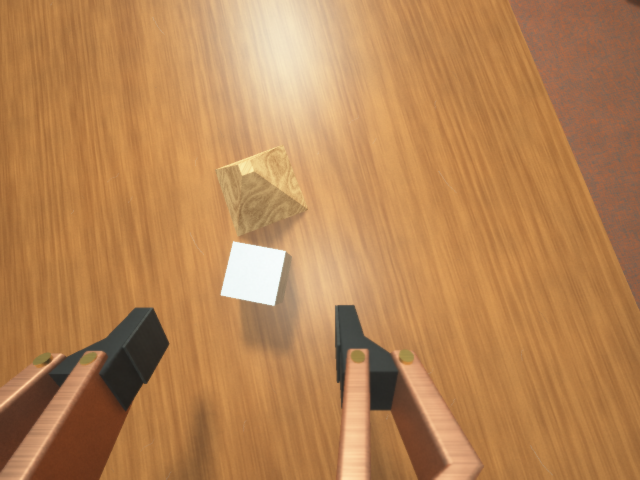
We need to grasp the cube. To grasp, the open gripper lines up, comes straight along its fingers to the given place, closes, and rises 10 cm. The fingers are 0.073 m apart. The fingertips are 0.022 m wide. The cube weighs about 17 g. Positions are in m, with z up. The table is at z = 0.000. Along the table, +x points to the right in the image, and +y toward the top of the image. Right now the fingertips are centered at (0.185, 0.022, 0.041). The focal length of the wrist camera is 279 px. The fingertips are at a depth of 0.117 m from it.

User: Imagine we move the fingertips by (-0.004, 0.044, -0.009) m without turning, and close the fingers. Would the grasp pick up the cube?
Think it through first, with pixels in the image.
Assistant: Open fingertips: (172, 227) and (324, 225)
Their height above the table: 0.032 m
Way in: clear.
The fingers overlap it by 0.002 m from their tips.
They only catch its edge, so the first finger pushes it aside.
Answer: No

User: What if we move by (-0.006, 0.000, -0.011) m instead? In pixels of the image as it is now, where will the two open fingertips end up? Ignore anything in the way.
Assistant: (162, 322) and (320, 321)

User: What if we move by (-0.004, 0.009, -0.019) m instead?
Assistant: (178, 301) and (326, 299)

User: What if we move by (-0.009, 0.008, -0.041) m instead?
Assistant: (189, 301) and (316, 300)

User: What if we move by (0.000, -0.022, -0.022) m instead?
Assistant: (184, 365) and (334, 364)

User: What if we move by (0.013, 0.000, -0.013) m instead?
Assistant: (205, 321) and (362, 319)

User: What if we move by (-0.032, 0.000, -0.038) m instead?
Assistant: (145, 316) and (275, 314)
